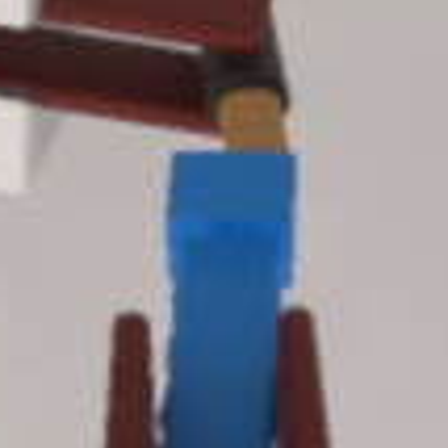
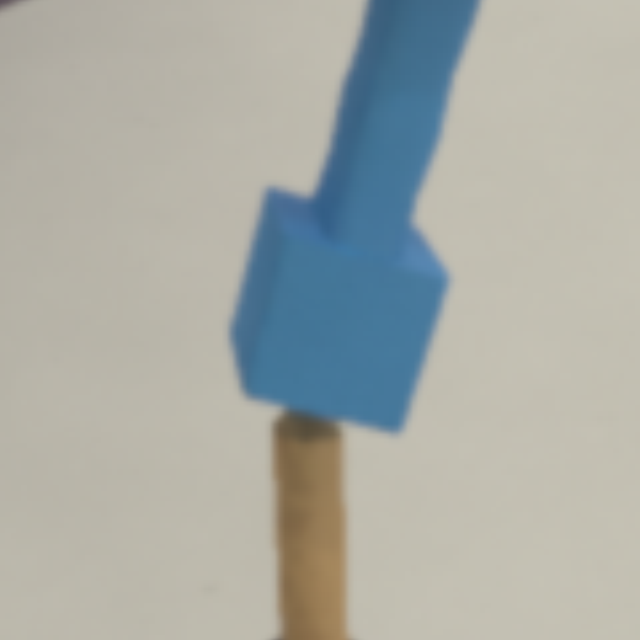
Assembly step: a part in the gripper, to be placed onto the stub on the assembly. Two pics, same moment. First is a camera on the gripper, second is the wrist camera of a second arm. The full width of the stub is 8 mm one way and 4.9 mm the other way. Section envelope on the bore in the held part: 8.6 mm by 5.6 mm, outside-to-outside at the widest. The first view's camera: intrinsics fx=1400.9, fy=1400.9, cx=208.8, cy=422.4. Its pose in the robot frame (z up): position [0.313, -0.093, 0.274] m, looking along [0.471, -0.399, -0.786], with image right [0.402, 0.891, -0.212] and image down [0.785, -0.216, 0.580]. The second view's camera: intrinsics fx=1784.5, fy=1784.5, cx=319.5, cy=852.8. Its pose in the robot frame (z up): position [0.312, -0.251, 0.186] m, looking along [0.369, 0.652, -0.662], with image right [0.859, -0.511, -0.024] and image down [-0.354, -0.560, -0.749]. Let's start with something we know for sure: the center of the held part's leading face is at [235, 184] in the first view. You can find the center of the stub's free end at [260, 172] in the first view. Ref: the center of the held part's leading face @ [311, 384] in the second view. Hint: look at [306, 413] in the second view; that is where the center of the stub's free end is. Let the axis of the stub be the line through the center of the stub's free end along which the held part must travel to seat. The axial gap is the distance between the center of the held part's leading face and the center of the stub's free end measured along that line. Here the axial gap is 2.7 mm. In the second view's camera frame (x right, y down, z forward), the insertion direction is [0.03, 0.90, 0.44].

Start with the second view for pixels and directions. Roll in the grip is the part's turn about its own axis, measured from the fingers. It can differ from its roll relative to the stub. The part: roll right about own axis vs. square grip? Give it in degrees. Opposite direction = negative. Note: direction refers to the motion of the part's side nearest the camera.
0
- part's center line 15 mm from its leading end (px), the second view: [373, 168]
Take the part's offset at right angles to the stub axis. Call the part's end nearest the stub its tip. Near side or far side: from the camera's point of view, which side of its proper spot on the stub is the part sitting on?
Near side
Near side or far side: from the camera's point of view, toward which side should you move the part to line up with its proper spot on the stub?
Far side
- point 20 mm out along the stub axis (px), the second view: [297, 116]
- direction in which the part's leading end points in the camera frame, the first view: [0.06, -0.82, 0.57]
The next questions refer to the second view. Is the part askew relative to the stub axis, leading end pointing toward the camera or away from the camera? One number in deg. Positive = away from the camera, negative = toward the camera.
5
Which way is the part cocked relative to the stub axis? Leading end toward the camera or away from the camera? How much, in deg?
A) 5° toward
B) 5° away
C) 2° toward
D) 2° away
B
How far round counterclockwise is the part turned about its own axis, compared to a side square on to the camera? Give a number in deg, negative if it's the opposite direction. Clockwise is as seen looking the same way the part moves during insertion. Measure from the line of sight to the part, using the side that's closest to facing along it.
11
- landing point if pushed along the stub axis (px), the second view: [312, 423]
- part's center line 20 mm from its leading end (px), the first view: [226, 316]
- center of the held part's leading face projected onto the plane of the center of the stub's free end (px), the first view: [233, 173]
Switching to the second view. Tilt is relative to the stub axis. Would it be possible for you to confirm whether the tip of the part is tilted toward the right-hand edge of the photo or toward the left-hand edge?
It is tilted toward the left-hand edge.
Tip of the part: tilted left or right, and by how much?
Left by 17°
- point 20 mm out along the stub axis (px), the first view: [275, 260]
